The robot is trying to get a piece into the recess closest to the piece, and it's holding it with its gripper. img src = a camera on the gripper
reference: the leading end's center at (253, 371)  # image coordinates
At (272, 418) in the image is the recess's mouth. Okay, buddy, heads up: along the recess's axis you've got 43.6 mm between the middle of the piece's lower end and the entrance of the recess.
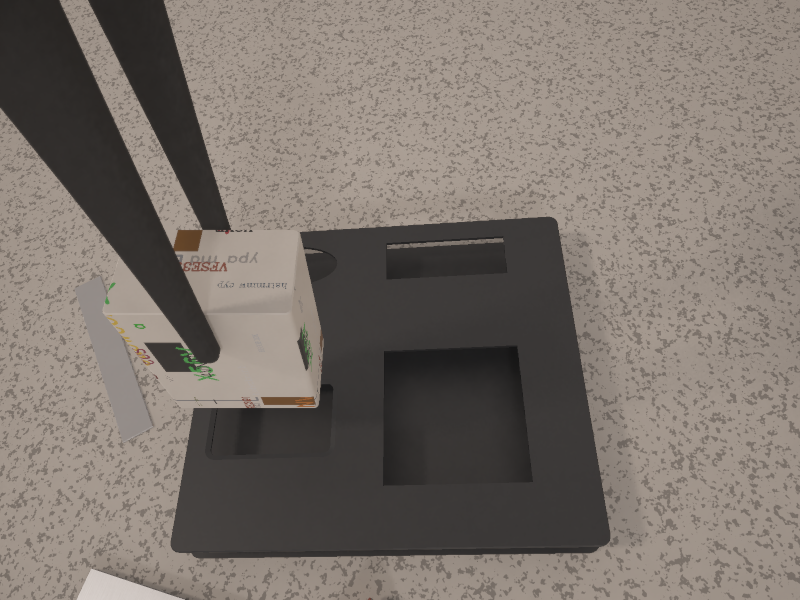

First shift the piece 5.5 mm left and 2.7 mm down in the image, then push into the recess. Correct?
Not yet. Tilt the piece's tail end 6° left and 3° down in the image, pivoting on its leading end. Then make that move, and guide it straight in.
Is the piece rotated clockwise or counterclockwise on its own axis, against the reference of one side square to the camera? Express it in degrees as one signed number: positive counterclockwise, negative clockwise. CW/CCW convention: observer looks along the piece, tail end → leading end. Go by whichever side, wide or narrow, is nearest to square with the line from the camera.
-29
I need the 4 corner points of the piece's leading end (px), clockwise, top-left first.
(193, 337), (324, 337), (318, 408), (178, 408)
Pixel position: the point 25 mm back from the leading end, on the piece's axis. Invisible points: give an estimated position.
(237, 337)
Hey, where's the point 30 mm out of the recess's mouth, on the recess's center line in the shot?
(249, 392)
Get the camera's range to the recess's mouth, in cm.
25.5 cm
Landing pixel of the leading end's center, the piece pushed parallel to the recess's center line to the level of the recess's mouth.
(285, 411)
